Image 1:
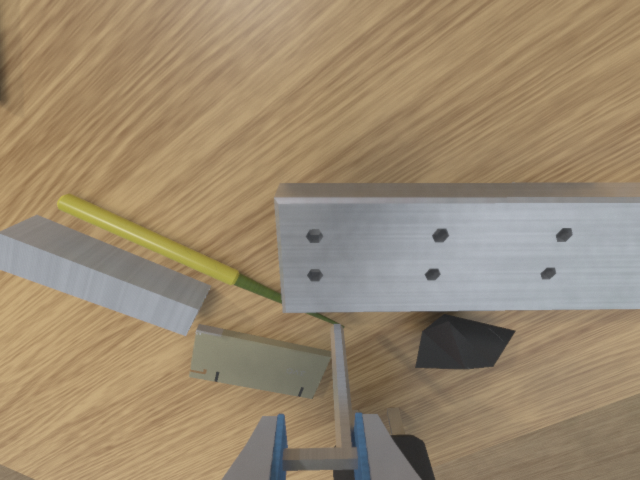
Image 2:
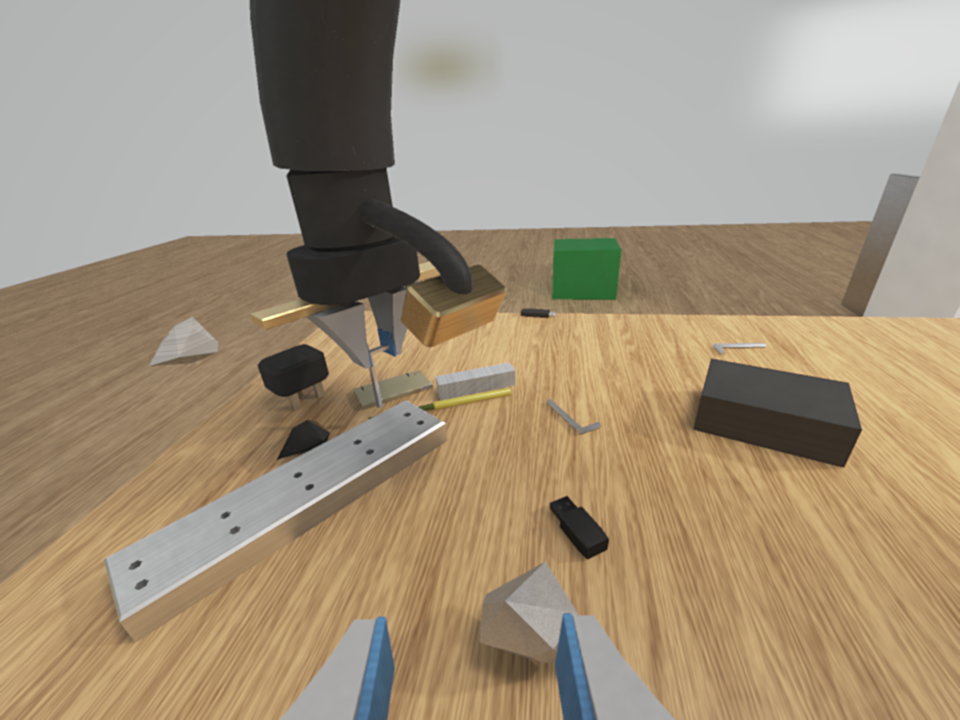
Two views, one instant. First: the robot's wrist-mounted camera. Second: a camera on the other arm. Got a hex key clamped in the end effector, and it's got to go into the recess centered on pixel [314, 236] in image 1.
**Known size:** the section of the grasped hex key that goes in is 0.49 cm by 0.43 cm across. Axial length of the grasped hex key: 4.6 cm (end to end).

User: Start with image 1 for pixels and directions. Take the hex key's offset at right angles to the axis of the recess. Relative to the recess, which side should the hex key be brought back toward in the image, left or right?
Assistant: Left

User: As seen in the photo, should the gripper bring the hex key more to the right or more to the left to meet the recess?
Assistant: It should bring it more to the left.

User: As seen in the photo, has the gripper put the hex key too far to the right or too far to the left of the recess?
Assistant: It has put it too far to the right.

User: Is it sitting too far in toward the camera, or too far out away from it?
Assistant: Too far out away from it

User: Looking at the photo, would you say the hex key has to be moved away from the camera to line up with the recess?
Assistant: No
